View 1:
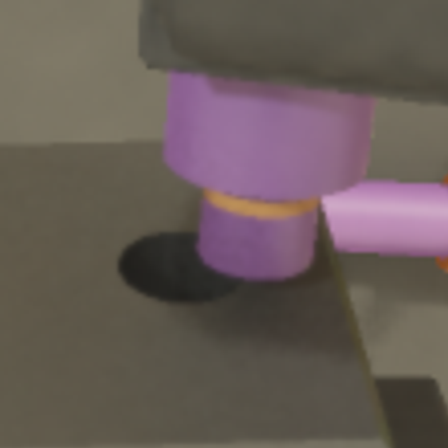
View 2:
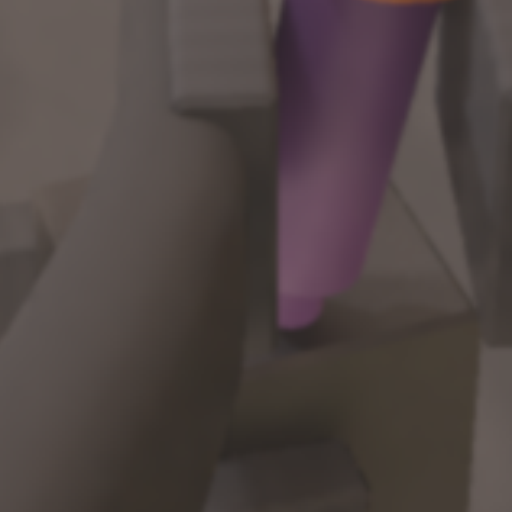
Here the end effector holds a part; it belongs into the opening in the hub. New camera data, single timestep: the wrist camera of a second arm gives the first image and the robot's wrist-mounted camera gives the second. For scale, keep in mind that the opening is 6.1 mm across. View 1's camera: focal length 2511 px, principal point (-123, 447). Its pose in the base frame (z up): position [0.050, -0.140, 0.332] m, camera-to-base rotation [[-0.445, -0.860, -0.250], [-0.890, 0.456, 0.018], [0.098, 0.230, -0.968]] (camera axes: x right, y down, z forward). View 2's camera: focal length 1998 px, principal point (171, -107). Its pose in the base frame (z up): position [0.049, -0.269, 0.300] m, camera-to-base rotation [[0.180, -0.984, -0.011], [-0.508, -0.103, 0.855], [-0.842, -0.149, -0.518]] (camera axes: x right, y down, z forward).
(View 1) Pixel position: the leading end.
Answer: (254, 257)
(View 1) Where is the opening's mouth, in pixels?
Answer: (181, 266)
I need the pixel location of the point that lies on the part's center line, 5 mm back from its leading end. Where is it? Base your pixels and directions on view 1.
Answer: (265, 157)
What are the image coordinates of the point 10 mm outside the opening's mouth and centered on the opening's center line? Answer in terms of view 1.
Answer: (194, 84)
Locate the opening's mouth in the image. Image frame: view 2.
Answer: (282, 280)
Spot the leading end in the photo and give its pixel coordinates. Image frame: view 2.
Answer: (283, 301)
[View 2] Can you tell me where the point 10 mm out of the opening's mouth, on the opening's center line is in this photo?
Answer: (282, 172)
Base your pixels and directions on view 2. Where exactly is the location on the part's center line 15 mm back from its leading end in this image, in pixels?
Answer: (326, 134)
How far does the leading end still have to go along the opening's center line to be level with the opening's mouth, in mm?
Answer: 1.2 mm
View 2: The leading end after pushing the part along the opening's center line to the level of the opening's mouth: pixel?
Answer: (283, 314)
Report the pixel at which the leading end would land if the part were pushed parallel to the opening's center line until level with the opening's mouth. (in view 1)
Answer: (252, 278)
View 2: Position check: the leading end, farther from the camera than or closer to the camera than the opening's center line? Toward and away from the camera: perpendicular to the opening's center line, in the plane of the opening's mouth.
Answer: Closer
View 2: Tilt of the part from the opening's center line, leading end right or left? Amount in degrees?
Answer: 11° left
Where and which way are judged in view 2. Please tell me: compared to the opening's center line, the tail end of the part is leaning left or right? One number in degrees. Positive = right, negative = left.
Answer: 11
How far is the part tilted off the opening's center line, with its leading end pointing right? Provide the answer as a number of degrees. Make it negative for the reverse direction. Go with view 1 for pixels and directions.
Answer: -1
